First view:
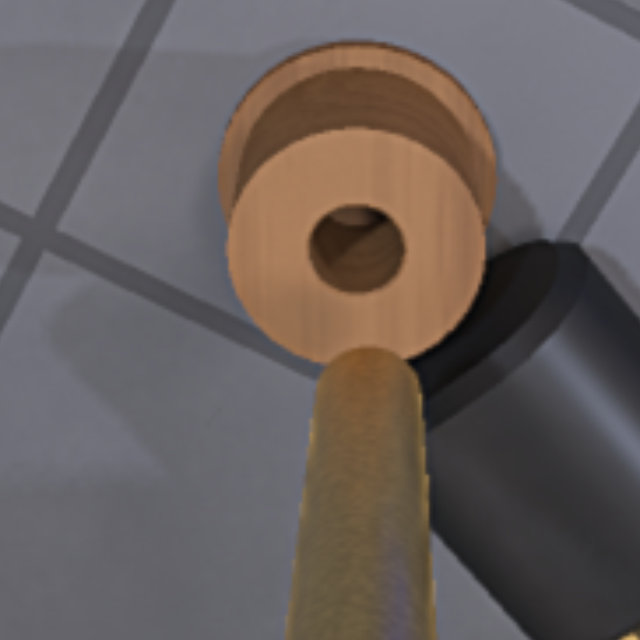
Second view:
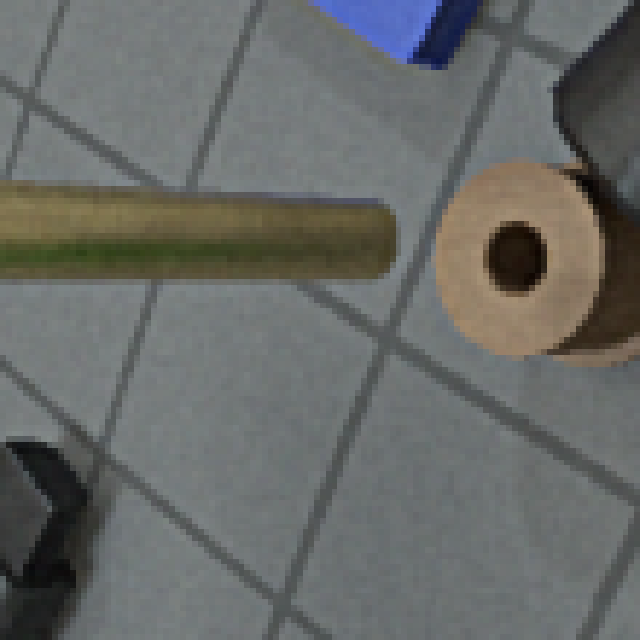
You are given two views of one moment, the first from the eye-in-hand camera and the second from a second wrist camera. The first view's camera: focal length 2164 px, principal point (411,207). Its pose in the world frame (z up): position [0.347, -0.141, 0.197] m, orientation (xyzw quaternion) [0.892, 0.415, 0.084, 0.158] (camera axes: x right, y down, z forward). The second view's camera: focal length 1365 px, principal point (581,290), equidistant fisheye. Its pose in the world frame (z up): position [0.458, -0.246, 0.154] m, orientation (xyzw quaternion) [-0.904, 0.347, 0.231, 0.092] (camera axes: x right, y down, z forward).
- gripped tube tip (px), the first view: (368,398)
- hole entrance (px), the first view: (356,250)
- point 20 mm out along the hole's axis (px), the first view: (354,344)
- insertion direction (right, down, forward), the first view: [-0.02, -0.35, 0.94]
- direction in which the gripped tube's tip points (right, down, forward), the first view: [-0.01, -0.17, 0.99]
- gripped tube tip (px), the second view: (371,239)
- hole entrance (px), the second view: (515,258)
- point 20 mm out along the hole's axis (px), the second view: (413,253)
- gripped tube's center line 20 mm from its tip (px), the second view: (201,235)
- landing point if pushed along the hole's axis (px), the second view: (521,248)
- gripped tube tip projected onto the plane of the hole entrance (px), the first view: (368,259)

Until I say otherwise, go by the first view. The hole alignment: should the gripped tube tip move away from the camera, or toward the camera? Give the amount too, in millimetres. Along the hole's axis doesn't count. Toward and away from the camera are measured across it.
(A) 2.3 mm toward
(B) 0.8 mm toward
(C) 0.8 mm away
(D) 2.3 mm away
B

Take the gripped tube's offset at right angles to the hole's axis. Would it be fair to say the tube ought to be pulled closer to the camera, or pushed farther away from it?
pulled

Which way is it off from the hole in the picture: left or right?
Right

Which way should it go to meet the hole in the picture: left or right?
Left

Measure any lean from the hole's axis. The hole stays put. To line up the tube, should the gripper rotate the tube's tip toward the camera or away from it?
Rotate the tip 11° toward the camera.

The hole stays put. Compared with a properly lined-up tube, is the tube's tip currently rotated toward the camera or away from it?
The tip is rotated 11° away from the camera.

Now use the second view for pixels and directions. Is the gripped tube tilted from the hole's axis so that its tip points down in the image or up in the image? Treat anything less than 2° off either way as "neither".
neither

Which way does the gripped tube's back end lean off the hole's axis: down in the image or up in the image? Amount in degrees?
1° down
